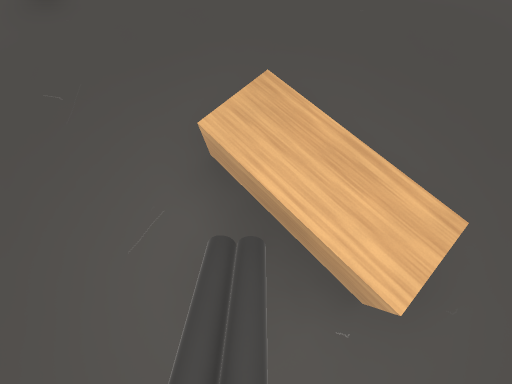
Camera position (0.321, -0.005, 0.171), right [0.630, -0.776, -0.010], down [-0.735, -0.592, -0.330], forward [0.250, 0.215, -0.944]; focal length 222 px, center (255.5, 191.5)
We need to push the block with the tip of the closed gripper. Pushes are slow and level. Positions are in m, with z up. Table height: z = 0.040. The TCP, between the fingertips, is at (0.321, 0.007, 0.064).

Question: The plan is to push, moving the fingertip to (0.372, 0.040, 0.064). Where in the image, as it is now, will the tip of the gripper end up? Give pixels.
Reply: (252, 140)

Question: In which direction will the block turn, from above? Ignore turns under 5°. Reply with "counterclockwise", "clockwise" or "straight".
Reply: clockwise
